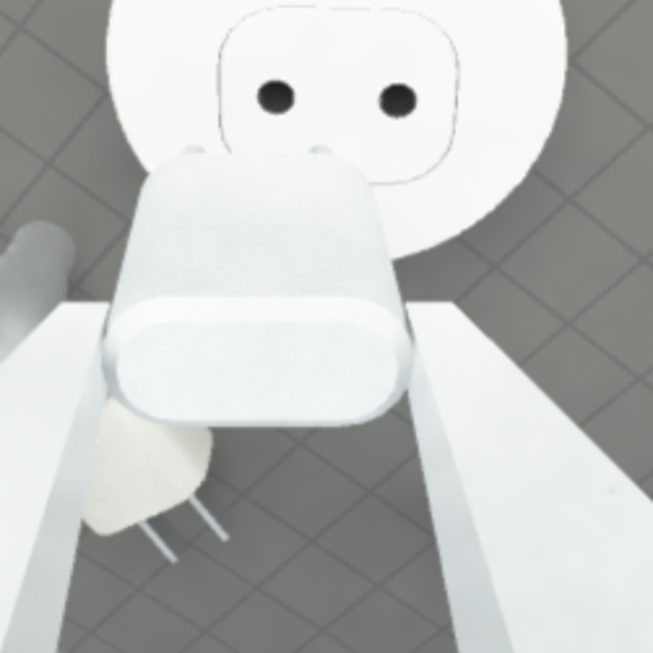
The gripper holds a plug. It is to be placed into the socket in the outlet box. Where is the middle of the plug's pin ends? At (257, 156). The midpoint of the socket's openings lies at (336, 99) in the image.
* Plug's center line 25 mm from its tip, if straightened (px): (240, 241)

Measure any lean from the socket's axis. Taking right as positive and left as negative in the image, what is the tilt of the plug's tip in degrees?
-4°
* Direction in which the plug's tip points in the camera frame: [0.00, -0.35, 0.94]
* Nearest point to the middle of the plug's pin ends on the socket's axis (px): (334, 129)

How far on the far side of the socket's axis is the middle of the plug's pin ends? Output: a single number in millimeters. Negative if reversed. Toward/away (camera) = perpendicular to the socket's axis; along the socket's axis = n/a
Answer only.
+6.3

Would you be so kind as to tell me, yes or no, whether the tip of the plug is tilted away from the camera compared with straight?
Yes

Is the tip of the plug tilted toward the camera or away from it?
away
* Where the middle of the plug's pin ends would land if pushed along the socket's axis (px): (263, 125)
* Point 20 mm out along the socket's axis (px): (332, 156)
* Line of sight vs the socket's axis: 24 degrees
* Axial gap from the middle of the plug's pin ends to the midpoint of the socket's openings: 11.0 mm
